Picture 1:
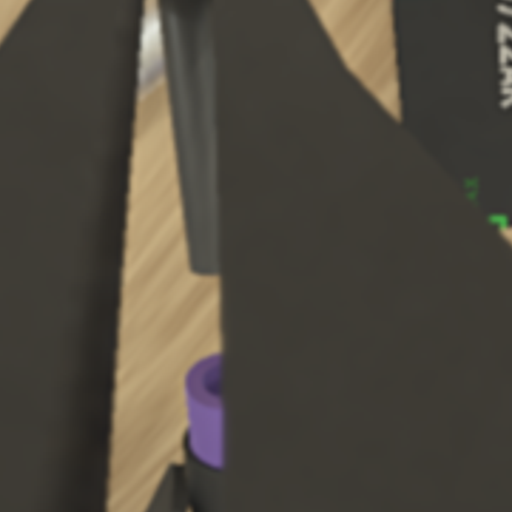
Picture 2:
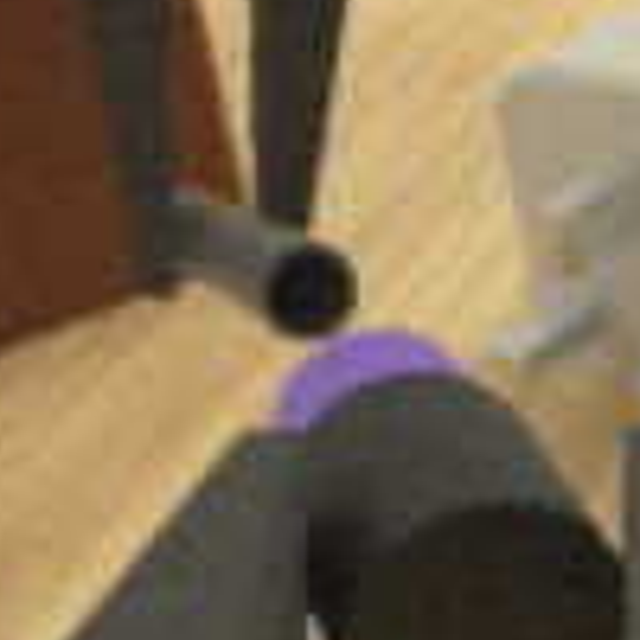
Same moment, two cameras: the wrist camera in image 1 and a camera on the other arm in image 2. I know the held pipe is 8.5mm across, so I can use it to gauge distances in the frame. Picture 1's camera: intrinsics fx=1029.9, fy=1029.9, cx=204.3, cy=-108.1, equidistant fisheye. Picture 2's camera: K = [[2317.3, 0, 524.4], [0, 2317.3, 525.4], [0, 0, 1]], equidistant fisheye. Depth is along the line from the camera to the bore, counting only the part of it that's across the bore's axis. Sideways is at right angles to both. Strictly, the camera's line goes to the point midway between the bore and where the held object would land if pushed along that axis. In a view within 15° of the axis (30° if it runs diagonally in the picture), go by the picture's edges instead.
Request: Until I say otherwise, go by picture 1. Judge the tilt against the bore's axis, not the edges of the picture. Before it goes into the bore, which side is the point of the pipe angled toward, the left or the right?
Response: It's angled toward the right.
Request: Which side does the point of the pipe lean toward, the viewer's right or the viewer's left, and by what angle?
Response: The viewer's right, 2°
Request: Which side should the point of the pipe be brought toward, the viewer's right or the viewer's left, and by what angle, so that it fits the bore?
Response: The viewer's left, 2°
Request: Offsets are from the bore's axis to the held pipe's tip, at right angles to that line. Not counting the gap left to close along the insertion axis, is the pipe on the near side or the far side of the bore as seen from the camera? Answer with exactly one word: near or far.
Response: near
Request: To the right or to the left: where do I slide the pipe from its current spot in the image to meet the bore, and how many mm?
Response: To the right, 1 mm
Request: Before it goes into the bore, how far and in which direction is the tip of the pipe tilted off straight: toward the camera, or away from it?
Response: 11° toward the camera
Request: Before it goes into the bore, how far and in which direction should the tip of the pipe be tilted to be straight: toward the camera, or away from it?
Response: 11° away from the camera
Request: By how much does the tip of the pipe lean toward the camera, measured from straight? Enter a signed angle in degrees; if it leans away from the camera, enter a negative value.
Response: 11°
